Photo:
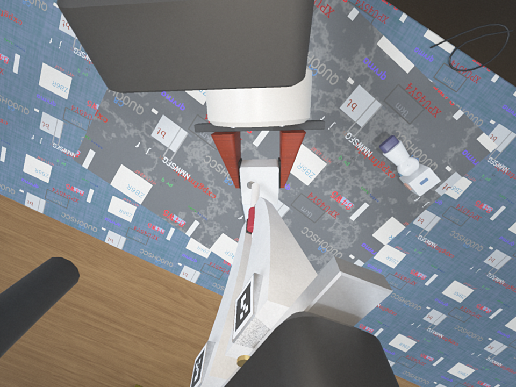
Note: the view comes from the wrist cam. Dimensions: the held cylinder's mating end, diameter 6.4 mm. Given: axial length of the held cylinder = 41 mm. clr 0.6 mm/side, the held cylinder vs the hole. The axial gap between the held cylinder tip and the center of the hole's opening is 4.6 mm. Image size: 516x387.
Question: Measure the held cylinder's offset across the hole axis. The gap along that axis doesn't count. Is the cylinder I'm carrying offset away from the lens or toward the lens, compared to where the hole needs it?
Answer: It's offset toward the lens.
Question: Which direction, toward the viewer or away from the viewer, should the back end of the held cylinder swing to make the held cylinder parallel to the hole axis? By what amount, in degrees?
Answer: toward, 20°
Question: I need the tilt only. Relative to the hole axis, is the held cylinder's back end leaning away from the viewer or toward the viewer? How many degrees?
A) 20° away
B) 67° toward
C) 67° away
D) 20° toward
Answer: A
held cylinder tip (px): [255, 185]
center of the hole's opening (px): [251, 185]
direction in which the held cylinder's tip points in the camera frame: [0.05, -0.78, 0.62]
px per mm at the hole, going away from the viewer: 1.1
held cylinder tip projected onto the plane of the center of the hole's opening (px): [256, 182]
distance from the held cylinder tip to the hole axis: 4.5 mm
